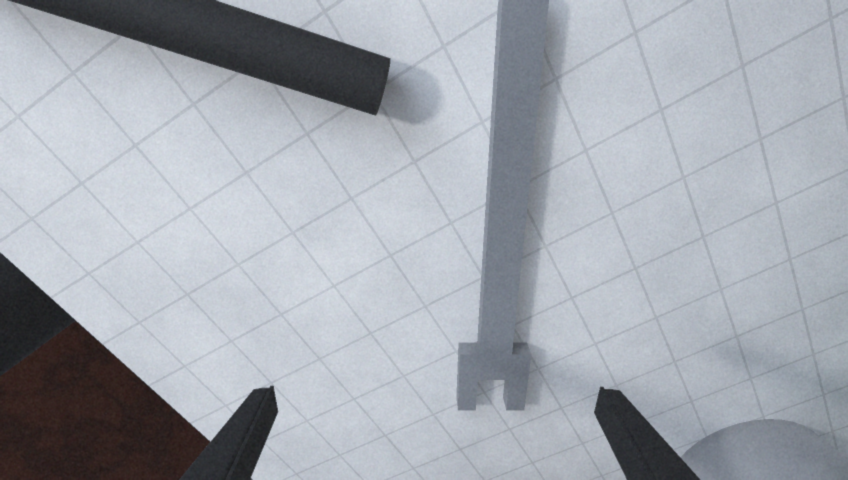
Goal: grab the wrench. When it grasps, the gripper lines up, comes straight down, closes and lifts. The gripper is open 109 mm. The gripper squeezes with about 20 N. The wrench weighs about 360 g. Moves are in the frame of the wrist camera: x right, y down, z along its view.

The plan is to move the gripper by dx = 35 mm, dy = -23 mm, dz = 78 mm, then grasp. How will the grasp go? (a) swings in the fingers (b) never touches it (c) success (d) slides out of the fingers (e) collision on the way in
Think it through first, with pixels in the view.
Open fingertips: [394, 297] and [598, 298]
Their height above the table: 4 mm
Way in: clear.
The fingers overlap it by 6 mm from their tips.
Width at the pads: 17 mm
Once gripped, the pads press on it head-on.
Weight: about 360 g
Center of mass: [501, 258], 24 mm horizontally from the middle of where it's gripped
The pads can hold that.
Answer: c

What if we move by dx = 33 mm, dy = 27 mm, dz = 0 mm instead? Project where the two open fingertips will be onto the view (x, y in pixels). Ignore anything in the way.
[372, 478] and [692, 479]
